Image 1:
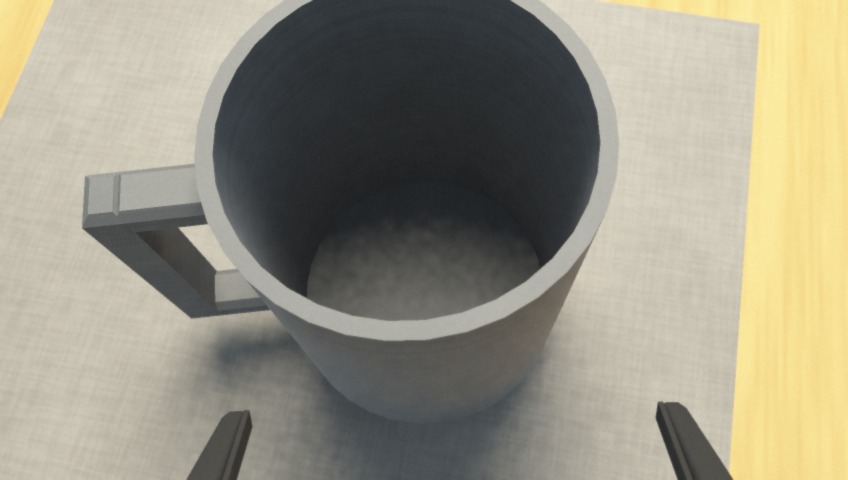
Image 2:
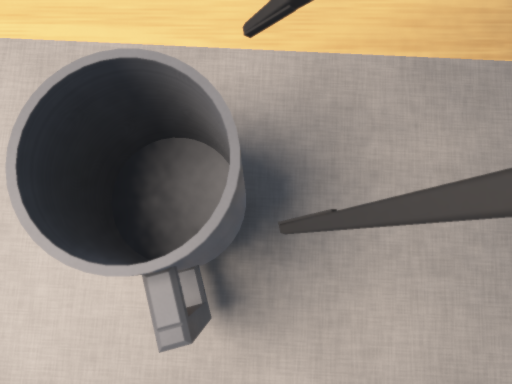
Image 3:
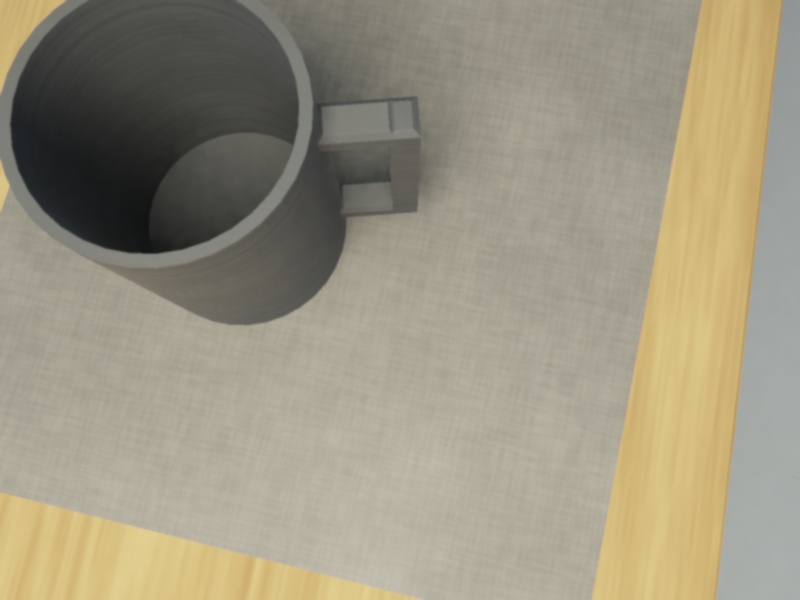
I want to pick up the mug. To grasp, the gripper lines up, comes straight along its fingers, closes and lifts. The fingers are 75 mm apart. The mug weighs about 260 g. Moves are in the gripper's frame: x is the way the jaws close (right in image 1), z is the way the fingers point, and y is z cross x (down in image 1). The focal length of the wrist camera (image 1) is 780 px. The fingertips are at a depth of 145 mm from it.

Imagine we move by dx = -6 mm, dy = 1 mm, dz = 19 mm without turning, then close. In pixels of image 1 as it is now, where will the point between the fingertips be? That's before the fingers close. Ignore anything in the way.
(422, 355)

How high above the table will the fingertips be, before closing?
77 mm

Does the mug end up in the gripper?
No.

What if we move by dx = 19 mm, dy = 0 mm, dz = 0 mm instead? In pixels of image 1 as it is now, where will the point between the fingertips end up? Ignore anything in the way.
(556, 413)
